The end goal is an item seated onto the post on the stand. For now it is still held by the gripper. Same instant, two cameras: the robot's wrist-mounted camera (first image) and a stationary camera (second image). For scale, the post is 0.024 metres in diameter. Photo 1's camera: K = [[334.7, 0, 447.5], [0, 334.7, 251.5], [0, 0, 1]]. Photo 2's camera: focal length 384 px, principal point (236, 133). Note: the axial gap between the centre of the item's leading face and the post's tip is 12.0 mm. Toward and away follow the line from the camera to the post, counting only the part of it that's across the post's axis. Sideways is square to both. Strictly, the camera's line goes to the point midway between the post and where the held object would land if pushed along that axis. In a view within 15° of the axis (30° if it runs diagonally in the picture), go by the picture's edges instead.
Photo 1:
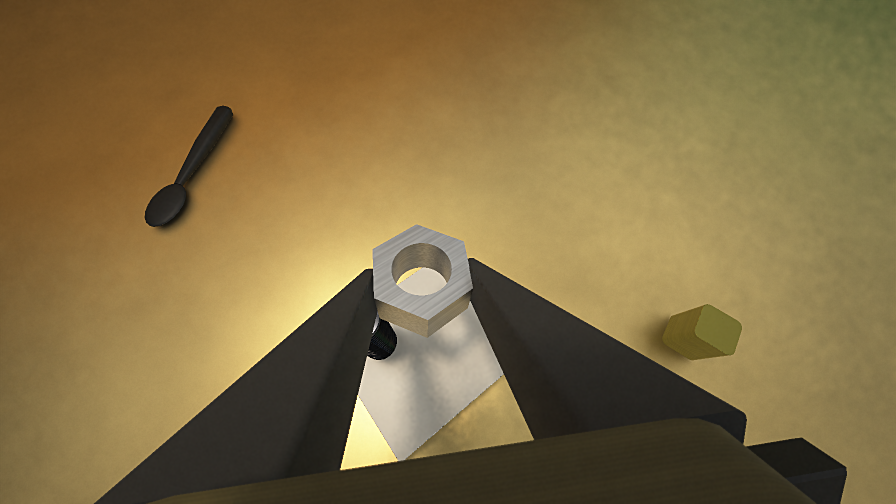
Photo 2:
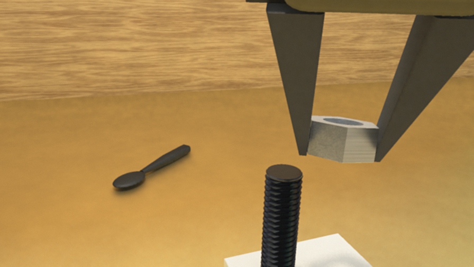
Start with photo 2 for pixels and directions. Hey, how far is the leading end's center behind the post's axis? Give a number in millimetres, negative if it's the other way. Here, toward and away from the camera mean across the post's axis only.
7.8

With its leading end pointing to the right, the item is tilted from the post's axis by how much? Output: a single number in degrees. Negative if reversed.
-2

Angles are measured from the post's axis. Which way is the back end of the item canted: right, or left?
It's canted right.

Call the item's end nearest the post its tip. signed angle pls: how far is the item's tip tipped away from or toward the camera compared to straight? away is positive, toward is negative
-10°
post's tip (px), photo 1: (355, 318)
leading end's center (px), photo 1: (421, 290)
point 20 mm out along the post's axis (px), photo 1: (345, 308)
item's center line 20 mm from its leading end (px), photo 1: (421, 268)
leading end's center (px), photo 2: (338, 154)
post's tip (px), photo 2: (284, 171)
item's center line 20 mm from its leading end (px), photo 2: (343, 122)
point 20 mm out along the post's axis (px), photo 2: (286, 141)
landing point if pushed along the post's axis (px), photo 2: (336, 171)
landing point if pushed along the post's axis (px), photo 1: (422, 297)
